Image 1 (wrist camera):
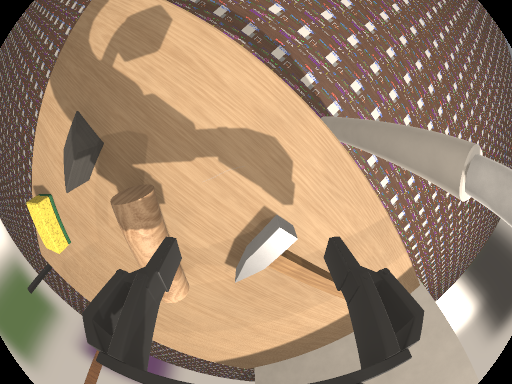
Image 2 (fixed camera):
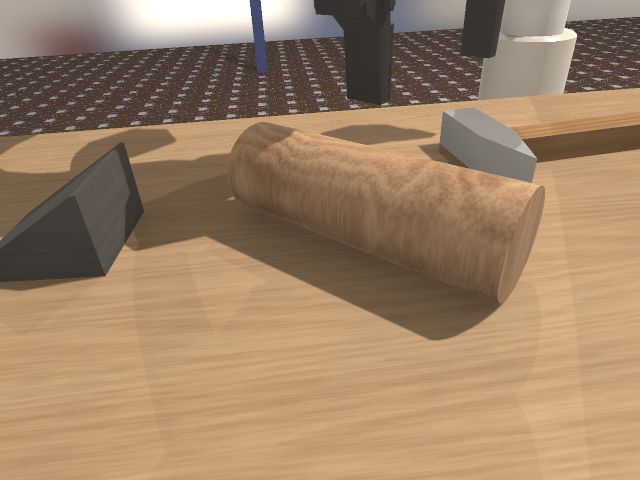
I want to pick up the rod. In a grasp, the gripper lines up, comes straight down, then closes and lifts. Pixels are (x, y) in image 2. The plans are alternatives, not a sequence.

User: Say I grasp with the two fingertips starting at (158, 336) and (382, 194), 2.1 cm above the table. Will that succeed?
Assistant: No

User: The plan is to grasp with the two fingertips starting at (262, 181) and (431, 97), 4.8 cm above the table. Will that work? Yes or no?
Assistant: No

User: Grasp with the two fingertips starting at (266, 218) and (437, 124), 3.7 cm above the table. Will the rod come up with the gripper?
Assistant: No.

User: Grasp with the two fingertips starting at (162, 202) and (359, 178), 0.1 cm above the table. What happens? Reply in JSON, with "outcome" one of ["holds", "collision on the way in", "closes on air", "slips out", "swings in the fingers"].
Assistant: {"outcome": "collision on the way in"}
